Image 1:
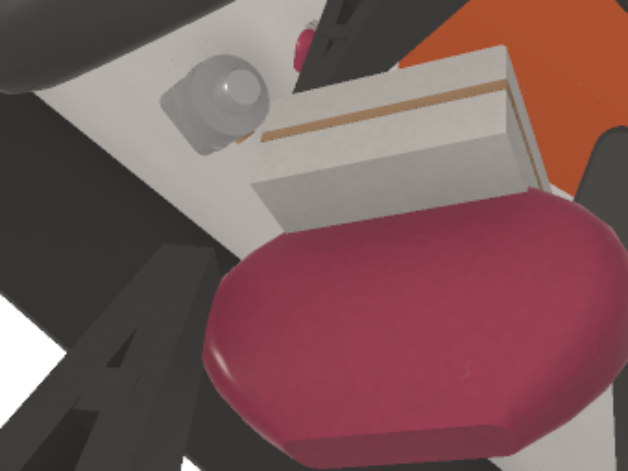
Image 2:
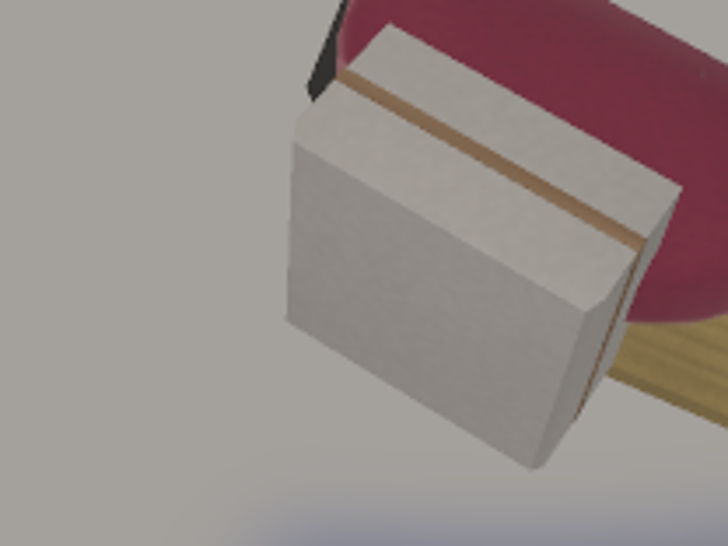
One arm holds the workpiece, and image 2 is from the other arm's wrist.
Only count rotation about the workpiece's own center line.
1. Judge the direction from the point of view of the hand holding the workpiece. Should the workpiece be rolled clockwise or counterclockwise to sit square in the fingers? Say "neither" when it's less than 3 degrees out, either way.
clockwise
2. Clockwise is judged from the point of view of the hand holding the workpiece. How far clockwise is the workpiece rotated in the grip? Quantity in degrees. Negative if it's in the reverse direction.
-22
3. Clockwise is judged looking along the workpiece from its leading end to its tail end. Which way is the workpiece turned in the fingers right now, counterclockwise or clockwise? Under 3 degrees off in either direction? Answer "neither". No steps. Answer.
clockwise
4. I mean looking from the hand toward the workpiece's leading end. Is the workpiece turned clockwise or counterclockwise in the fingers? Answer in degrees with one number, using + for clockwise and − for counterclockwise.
-22
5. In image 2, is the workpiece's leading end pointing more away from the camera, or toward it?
toward
